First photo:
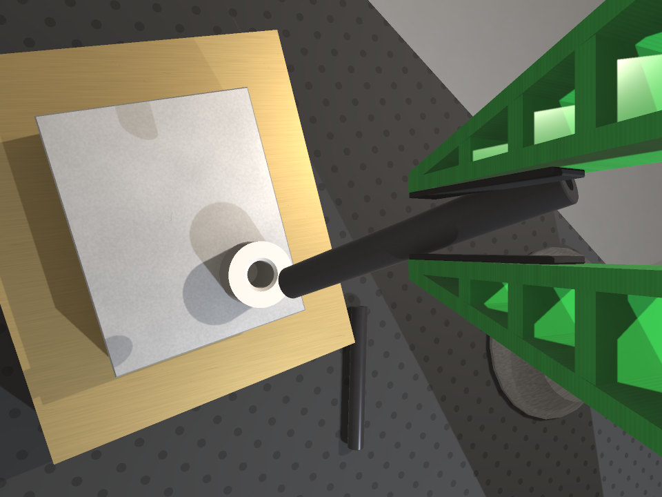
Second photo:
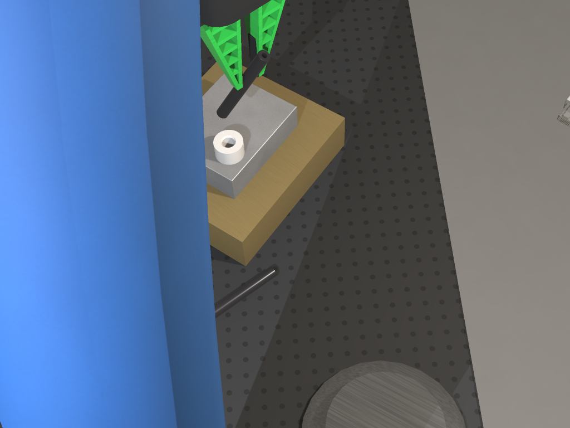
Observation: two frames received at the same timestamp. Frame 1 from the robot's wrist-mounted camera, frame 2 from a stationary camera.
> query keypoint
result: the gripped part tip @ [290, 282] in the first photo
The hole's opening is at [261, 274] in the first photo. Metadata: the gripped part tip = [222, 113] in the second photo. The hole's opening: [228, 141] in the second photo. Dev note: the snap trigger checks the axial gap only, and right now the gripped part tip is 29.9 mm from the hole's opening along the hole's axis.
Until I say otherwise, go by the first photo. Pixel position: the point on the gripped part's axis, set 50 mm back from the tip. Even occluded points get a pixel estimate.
[464, 218]
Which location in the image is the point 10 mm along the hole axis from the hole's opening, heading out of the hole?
[271, 276]
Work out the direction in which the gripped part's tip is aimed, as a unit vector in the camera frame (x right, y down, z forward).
[-0.70, 0.29, 0.65]
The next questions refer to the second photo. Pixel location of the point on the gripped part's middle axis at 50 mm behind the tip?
[252, 72]
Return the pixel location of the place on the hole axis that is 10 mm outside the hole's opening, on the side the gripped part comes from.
[227, 132]
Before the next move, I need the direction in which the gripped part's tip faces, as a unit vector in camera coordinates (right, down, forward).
[-0.42, 0.41, 0.81]
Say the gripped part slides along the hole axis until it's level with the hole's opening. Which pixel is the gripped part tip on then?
[226, 140]
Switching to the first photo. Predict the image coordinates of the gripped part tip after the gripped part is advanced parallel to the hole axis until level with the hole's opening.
[257, 276]
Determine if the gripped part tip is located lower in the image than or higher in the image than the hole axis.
Lower
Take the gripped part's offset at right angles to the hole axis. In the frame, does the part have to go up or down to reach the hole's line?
It has to go up in the frame.
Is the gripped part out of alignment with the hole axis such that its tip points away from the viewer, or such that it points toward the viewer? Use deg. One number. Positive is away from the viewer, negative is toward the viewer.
-19
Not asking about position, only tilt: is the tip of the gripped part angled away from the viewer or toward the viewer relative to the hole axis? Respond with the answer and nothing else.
Toward
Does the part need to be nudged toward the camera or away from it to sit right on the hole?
Away from it
